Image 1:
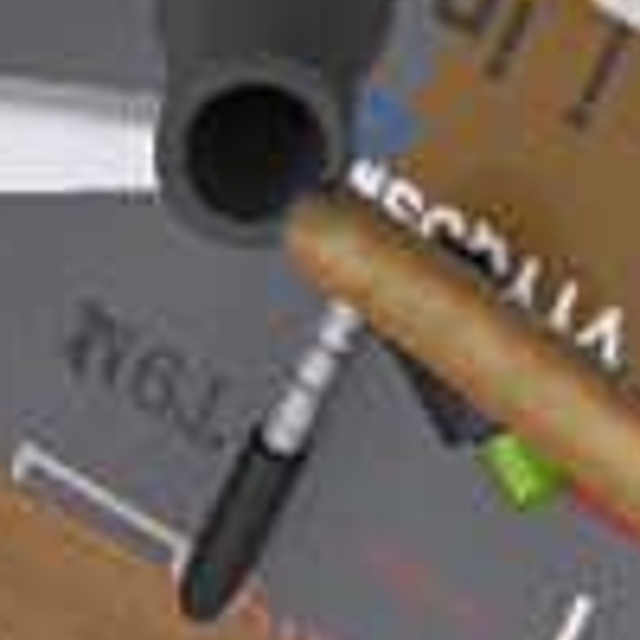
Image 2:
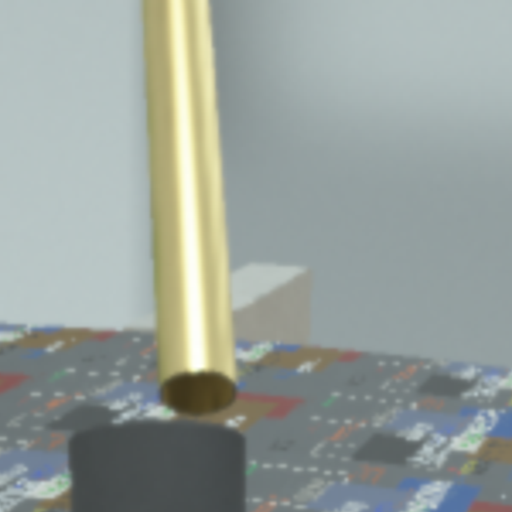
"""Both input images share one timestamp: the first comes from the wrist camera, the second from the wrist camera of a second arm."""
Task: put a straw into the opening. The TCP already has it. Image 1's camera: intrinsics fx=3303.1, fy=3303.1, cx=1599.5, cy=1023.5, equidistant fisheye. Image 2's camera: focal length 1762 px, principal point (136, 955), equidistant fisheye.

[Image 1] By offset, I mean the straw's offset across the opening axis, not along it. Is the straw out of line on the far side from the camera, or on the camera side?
On the far side from the camera, 3.1 mm.

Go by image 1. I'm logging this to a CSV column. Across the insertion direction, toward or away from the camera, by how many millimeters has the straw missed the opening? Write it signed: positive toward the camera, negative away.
-3.1

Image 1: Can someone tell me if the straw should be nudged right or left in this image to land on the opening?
It should be nudged left.

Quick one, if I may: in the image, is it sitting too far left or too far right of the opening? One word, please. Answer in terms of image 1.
right

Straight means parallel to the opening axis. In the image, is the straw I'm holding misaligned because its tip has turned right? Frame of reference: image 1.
No

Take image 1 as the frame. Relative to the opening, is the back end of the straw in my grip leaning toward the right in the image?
Yes
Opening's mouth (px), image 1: (253, 153)
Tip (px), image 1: (327, 226)
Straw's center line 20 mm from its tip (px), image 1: (468, 329)
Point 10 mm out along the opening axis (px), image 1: (247, 204)
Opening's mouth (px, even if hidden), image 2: (157, 434)
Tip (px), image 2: (198, 393)
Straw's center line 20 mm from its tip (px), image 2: (187, 203)
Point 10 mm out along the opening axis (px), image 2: (156, 303)
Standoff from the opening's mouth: 4.1 mm
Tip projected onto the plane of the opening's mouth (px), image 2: (198, 445)
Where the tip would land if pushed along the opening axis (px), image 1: (328, 204)

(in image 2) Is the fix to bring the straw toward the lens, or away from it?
Toward the lens, 5.1 mm.

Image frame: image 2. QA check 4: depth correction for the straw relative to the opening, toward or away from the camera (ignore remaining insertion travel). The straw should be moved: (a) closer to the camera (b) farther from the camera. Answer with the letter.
a

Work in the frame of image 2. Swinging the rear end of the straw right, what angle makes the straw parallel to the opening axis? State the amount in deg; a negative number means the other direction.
+2

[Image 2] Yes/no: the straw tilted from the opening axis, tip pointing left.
No

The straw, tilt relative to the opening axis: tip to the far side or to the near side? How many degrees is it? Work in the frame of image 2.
25 degrees to the near side

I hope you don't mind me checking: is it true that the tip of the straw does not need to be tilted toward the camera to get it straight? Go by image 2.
Yes
